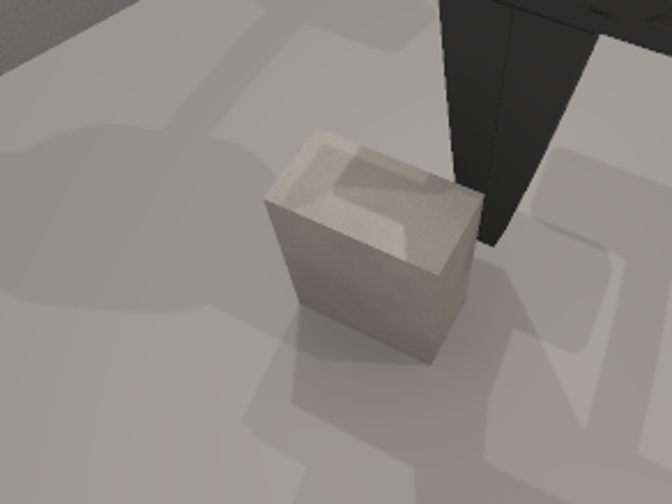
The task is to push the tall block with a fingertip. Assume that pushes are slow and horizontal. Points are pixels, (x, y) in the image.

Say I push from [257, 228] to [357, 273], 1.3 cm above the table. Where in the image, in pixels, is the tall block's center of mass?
[378, 257]

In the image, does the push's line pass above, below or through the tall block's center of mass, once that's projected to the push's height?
Through it

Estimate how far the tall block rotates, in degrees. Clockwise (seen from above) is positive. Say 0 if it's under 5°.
0
